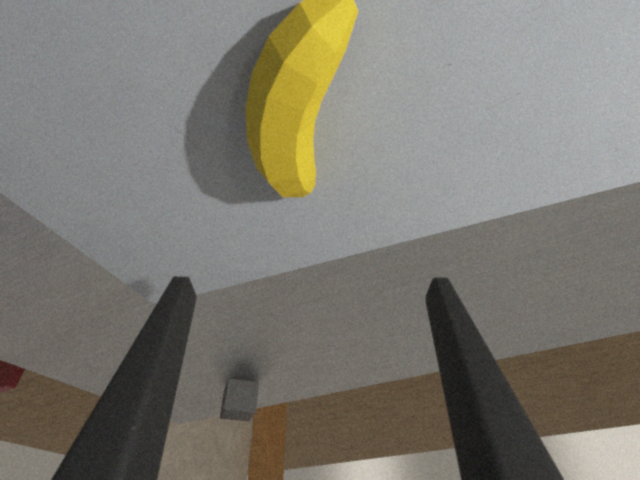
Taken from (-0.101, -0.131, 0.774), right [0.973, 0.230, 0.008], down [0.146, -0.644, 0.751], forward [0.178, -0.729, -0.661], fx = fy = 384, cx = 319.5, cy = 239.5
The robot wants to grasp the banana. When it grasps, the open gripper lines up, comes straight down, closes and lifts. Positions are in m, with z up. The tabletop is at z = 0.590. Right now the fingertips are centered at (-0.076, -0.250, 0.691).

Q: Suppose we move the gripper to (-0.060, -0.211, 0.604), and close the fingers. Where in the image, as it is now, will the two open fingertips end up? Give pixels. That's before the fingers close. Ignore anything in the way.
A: (265, 87) and (459, 90)

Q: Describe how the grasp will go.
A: A finger hits the banana on the way in.

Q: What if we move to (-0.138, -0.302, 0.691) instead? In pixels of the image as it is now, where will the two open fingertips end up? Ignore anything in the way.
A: (50, 333) and (251, 333)

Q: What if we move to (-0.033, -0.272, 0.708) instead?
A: (291, 362) and (508, 362)
